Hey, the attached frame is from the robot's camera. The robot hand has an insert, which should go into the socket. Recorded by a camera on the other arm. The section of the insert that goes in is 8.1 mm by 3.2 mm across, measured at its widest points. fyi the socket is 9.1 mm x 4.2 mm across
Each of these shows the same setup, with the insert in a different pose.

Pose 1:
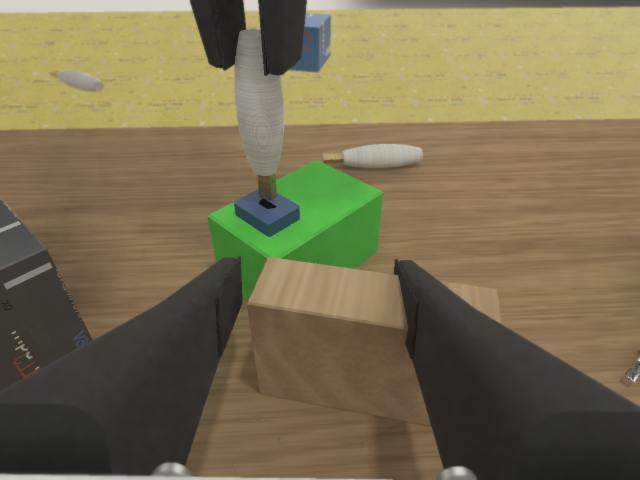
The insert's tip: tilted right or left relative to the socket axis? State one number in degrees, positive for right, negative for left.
-1
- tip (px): (266, 197)

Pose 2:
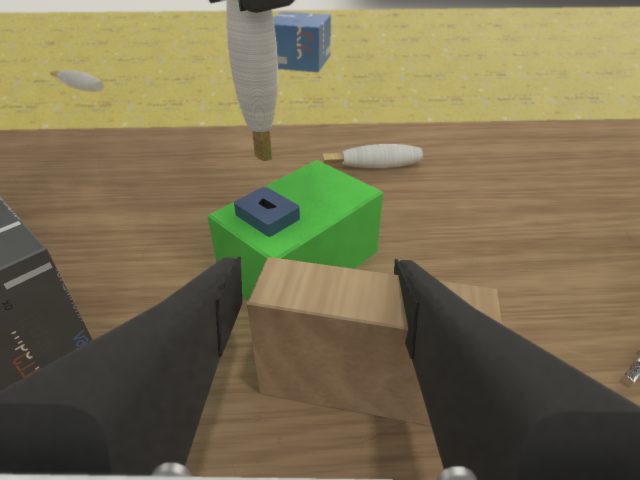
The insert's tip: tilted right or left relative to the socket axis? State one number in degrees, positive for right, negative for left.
0
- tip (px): (262, 157)

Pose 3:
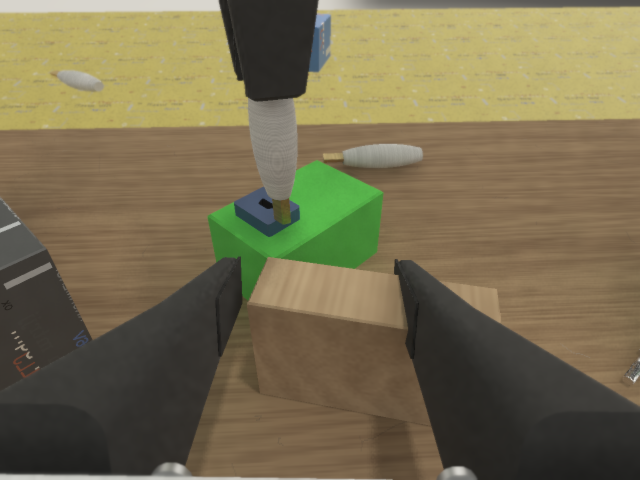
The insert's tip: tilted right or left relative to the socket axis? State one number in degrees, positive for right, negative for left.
1
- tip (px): (281, 220)

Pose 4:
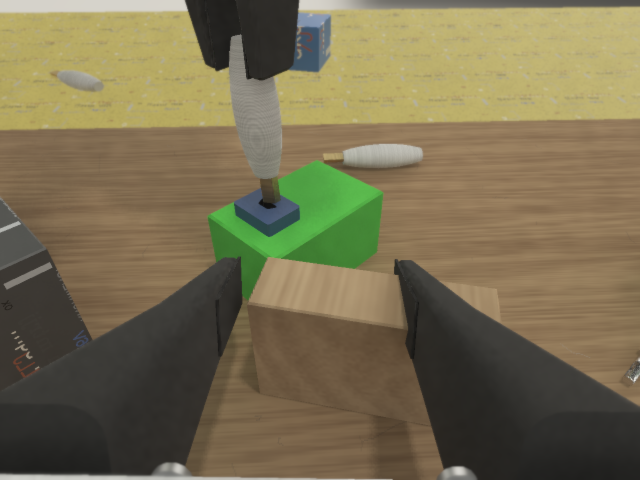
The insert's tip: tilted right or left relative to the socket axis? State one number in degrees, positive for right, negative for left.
4
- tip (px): (270, 201)

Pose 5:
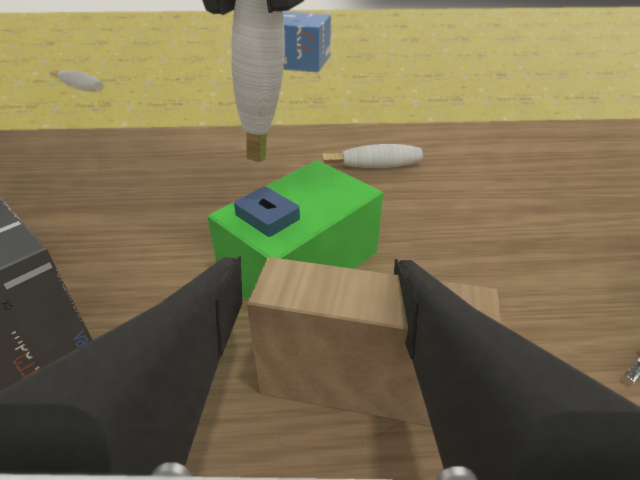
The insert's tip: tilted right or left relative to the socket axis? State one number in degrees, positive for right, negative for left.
-7
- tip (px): (254, 158)
